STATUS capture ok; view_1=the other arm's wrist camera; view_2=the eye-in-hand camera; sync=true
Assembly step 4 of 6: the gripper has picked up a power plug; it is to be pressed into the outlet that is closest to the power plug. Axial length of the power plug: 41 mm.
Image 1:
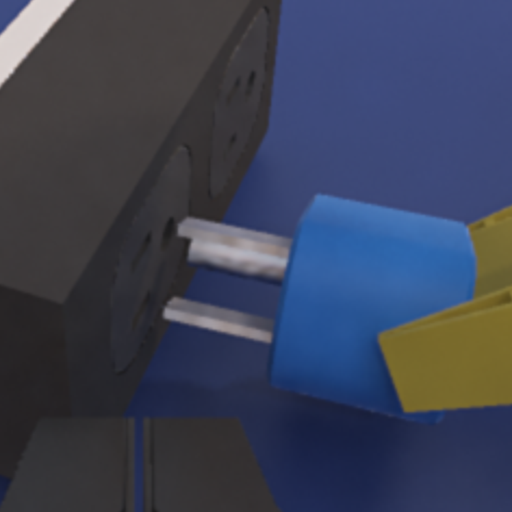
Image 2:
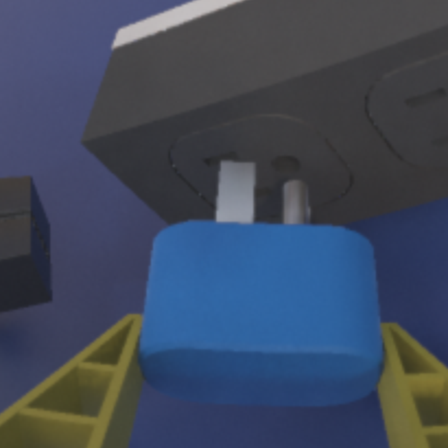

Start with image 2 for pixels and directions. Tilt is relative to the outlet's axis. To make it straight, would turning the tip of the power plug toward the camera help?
Yes

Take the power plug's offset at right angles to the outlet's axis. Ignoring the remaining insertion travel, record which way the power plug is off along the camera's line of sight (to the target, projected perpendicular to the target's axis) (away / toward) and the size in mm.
Toward, 1.0 mm

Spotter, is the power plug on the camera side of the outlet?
Yes

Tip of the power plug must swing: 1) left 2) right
2

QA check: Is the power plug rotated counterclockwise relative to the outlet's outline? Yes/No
No

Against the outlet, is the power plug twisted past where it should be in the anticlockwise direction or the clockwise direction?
clockwise

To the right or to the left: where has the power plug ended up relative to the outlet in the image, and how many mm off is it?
To the right, 1.2 mm
